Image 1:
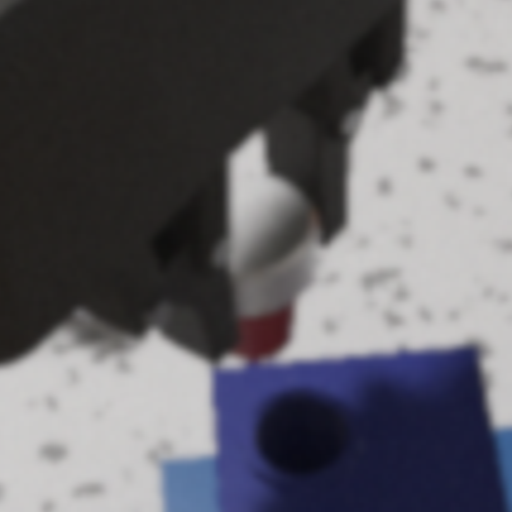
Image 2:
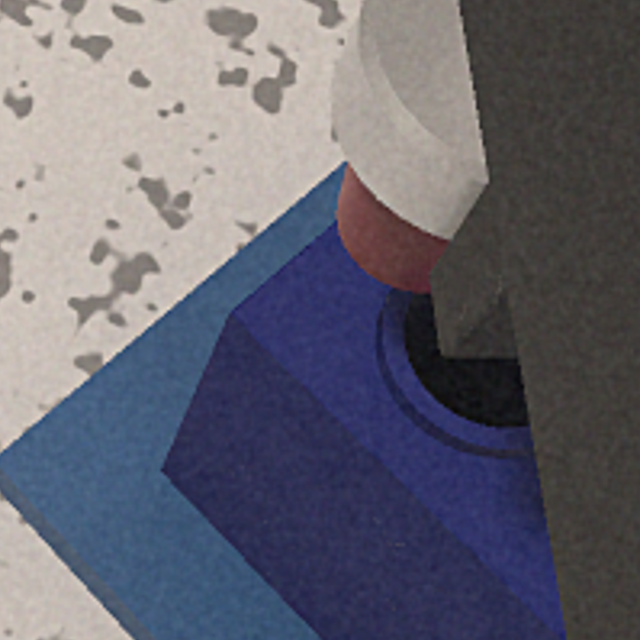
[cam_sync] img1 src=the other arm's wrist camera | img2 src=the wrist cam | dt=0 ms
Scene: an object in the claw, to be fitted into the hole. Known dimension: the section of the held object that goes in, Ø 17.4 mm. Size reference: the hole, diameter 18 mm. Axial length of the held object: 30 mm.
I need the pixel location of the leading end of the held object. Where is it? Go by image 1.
[256, 332]

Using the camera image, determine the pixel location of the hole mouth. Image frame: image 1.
[301, 435]

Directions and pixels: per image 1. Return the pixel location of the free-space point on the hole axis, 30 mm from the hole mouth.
[293, 337]

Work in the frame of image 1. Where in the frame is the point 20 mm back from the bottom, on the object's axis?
[248, 261]

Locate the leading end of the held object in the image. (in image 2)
[412, 222]

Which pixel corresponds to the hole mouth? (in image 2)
[492, 342]

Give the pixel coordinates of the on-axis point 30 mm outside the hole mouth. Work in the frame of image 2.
[608, 207]

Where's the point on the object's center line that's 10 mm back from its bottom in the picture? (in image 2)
[444, 170]

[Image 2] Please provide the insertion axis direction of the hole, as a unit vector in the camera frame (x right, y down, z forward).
[-0.03, 0.43, 0.90]

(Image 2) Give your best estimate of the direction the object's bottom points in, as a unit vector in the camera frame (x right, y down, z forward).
[-0.03, 0.43, 0.90]

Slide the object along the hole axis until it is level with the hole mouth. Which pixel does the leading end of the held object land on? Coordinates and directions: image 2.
[364, 300]

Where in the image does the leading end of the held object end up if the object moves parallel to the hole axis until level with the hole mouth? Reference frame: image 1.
[262, 389]

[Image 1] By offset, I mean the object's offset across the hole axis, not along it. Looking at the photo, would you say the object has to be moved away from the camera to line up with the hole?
No

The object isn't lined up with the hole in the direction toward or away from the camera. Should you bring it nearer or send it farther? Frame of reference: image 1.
Nearer

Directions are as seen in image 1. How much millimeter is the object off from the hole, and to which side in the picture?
6 mm to the left

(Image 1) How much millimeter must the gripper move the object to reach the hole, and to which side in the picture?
6 mm to the right

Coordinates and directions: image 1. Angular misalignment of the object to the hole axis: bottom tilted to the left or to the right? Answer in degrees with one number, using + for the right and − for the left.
0

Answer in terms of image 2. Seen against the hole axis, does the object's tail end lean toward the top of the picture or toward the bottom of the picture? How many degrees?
0 deg

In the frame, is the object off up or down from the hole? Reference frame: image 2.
up

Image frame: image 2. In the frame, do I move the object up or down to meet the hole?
down
